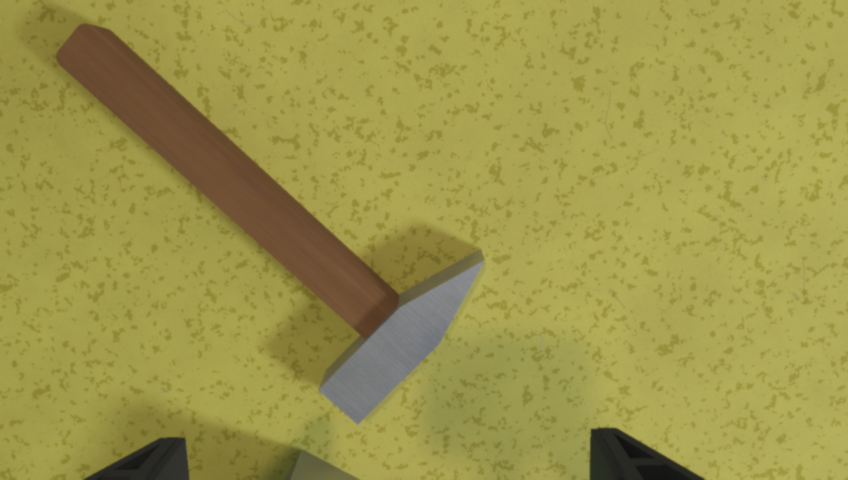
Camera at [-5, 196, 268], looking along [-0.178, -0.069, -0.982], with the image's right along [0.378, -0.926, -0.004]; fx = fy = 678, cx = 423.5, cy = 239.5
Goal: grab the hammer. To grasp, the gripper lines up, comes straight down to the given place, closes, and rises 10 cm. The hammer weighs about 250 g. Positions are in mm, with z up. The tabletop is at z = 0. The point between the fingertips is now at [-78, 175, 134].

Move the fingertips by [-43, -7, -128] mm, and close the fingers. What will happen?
It slips out as the fingers close.

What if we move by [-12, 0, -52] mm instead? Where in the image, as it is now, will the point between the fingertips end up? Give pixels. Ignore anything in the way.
[383, 410]
